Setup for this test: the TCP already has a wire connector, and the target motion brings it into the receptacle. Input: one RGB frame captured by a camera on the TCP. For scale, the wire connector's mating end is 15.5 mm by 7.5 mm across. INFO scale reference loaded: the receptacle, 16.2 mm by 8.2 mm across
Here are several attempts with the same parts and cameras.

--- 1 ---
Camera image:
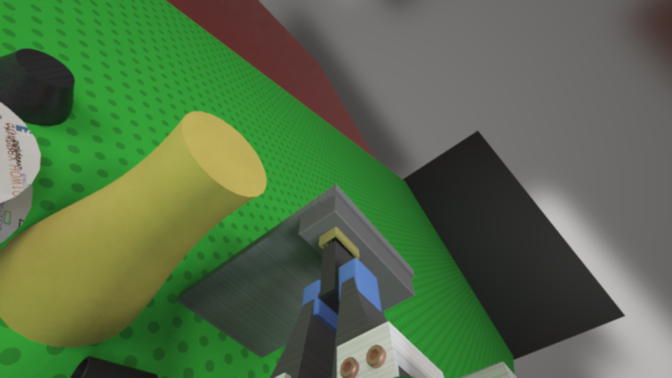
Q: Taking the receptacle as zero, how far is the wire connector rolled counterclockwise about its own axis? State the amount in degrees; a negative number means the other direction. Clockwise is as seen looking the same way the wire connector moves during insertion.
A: 0
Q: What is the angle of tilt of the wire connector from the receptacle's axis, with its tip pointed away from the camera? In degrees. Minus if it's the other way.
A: 0
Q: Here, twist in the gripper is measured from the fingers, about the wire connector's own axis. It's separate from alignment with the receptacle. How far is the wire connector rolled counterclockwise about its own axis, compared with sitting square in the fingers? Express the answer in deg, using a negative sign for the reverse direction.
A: 0
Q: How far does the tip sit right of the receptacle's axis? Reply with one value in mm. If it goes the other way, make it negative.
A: 0.0

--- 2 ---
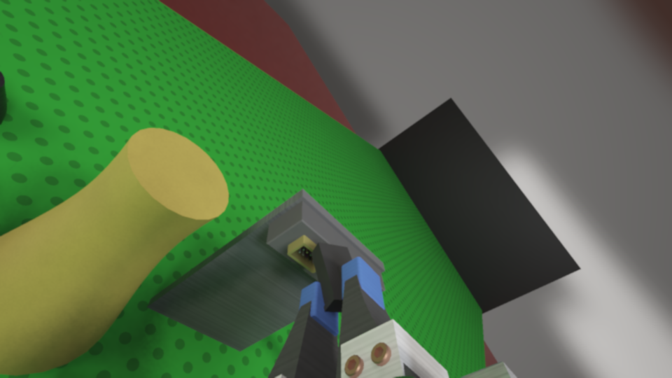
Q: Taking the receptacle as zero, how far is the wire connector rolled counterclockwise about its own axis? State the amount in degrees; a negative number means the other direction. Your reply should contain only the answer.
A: +23
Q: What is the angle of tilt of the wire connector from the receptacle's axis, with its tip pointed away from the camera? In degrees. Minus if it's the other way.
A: -5
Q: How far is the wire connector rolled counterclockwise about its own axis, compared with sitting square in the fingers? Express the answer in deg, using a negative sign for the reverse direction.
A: +23
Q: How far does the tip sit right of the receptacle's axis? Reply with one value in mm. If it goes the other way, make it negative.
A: +9.8

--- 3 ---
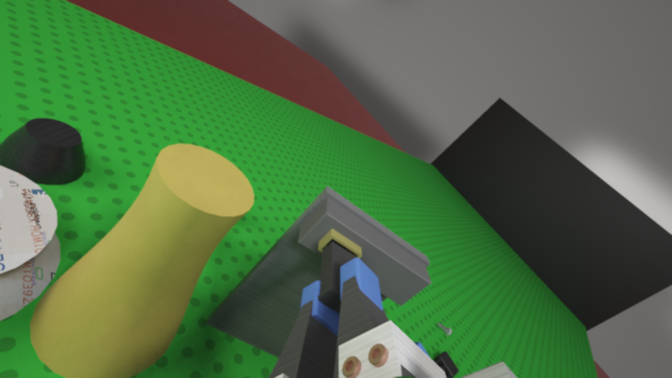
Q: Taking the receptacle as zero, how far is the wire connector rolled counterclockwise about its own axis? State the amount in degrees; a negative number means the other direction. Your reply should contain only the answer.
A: 0
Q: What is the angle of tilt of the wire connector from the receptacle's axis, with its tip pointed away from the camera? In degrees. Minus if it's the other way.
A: 0
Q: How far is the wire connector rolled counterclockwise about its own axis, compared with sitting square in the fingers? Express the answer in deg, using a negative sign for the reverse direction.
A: +13
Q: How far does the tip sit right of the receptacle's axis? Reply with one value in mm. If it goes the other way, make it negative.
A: 0.0

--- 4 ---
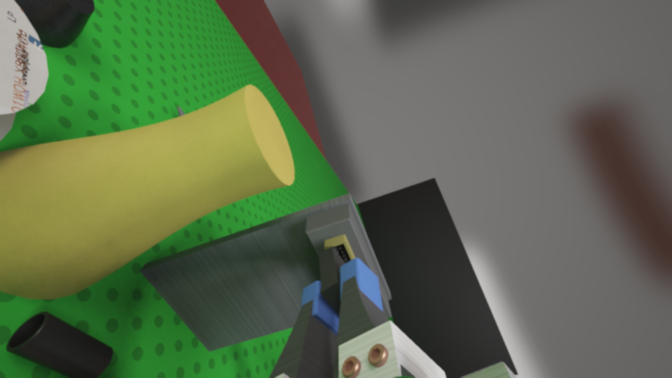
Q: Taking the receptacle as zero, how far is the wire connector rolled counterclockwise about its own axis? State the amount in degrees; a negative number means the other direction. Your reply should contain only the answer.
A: +12
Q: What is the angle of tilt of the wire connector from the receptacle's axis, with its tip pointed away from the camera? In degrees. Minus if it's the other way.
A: +8
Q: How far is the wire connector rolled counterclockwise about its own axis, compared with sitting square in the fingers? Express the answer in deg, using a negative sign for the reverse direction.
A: -6
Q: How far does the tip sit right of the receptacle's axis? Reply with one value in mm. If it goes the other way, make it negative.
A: -3.3

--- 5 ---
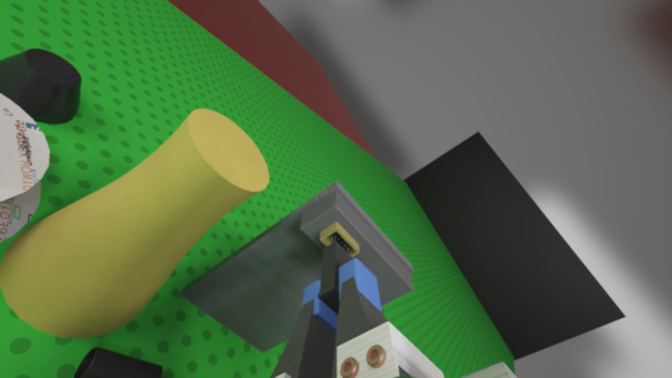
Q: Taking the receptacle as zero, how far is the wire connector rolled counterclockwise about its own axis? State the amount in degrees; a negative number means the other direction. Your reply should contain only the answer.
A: 0
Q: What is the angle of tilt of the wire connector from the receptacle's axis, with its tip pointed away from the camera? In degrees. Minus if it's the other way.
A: 0
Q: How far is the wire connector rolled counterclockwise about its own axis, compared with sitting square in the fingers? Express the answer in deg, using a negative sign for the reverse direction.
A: 0
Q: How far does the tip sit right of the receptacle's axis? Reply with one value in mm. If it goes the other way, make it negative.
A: 0.0
